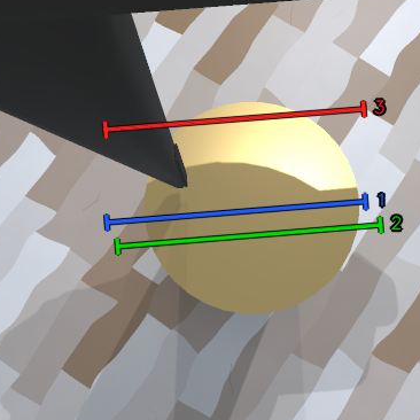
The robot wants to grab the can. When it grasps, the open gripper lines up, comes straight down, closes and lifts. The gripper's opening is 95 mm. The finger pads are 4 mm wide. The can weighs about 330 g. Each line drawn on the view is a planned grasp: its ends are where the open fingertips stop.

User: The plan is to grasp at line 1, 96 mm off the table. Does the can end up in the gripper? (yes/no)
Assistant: yes
